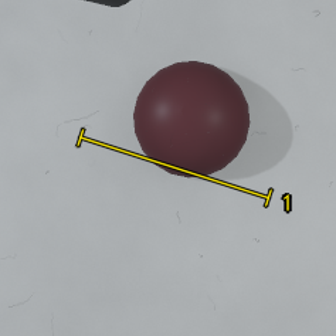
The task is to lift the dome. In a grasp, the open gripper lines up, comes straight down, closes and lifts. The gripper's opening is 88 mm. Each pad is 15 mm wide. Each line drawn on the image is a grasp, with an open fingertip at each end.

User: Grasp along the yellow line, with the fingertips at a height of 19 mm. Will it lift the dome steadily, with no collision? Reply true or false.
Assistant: false
